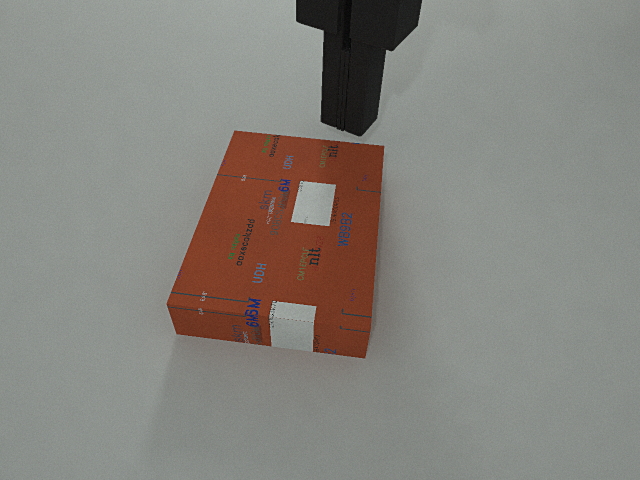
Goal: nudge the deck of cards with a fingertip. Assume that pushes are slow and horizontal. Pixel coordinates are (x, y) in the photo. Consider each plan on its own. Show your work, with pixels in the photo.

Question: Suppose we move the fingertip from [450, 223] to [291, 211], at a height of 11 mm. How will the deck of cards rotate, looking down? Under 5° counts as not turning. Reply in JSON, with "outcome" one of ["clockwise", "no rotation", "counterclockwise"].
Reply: Center of mass: [291, 230]
Looking along the push, its line passes 9 mm right of the center of mass.
Pushing on the right turns it counterclockwise.
Answer: {"outcome": "counterclockwise"}

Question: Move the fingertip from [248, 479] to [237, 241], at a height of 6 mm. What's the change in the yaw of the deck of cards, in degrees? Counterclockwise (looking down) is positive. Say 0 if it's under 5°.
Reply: Center of mass: [291, 230]
Looking along the push, its line passes 22 mm left of the center of mass.
Pushing on the left turns it clockwise.
Answer: -31

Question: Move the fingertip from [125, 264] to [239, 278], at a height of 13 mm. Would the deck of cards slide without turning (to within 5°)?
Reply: Center of mass: [291, 230]
Looking along the push, its line passes 29 mm right of the center of mass.
Pushing on the right turns it counterclockwise.
Answer: No
